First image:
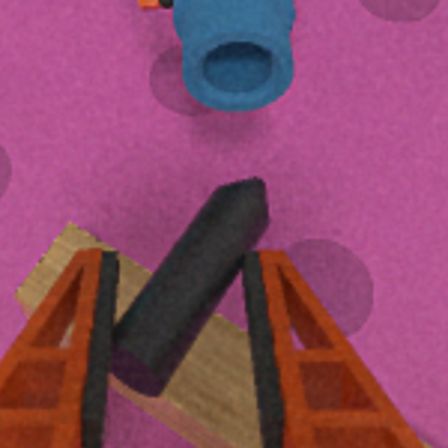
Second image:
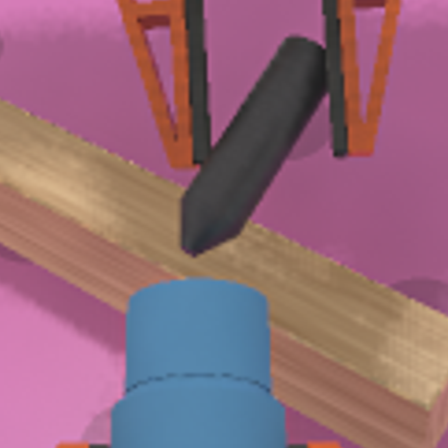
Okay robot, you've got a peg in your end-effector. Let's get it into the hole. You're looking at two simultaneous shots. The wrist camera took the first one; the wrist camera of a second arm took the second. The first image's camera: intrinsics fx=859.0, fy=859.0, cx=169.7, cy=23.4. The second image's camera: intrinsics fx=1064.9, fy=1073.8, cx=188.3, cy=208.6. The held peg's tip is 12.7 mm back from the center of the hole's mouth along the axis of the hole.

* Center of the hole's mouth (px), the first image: x=238, y=73
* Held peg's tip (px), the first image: x=258, y=183
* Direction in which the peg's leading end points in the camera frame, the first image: [0.53, -0.55, 0.64]
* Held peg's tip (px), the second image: x=187, y=251
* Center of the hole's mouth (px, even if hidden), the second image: x=197, y=306
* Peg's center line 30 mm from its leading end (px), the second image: x=292, y=86
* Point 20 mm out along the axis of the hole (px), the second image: x=197, y=165
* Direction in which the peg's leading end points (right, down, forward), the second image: [-0.52, 0.80, -0.31]
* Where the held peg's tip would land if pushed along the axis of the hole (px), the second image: x=187, y=338
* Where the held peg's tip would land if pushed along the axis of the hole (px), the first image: x=253, y=122
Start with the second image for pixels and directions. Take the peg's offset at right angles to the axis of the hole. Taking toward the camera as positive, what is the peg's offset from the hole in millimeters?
-11 mm
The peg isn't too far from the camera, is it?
Yes, it is.
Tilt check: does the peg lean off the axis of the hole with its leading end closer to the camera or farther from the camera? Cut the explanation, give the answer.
Farther
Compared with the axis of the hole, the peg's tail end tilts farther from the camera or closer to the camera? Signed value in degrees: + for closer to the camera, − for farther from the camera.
5
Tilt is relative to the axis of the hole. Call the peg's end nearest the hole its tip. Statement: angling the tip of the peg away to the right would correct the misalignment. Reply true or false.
true
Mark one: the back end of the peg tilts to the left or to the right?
right
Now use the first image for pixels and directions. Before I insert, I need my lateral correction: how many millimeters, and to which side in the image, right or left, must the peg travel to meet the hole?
2 mm, left
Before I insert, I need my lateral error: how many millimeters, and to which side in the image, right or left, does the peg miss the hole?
2 mm, right
